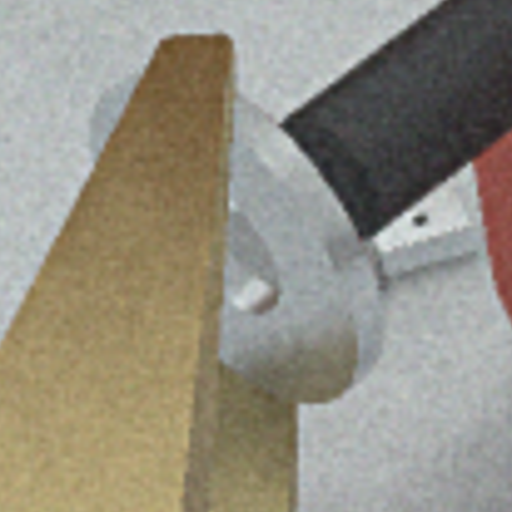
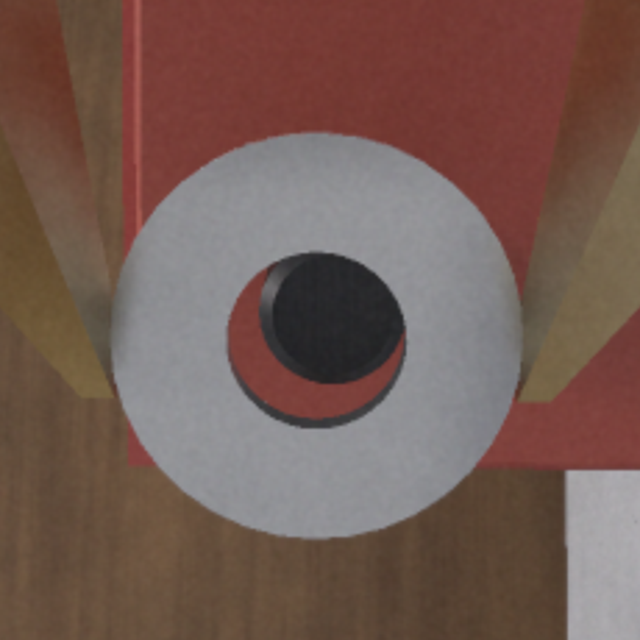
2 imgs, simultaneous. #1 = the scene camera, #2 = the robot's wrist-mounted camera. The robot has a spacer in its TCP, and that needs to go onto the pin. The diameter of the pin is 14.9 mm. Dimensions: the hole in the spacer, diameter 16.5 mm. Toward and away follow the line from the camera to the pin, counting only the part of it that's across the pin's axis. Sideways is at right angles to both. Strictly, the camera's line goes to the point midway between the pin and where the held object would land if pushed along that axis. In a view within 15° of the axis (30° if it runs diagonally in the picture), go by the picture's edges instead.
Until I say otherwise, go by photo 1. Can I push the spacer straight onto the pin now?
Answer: Not yet. Shift the spacer 1.2 mm toward the bottom of the picture and 1.1 mm to the far side. Then push it straight on.
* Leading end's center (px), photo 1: (250, 221)
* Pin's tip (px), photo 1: (319, 185)
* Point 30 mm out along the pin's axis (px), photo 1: (100, 351)
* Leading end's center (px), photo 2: (316, 333)
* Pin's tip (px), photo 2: (332, 314)
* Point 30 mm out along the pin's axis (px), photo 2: (336, 379)
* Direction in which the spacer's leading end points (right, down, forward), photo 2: [-0.01, -0.30, 0.95]
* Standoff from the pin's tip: 9.1 mm
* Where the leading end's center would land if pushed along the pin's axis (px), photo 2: (316, 316)
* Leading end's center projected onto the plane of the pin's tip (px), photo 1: (315, 172)
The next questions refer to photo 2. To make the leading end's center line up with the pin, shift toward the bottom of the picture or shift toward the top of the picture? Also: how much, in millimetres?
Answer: Up, 0.2 mm
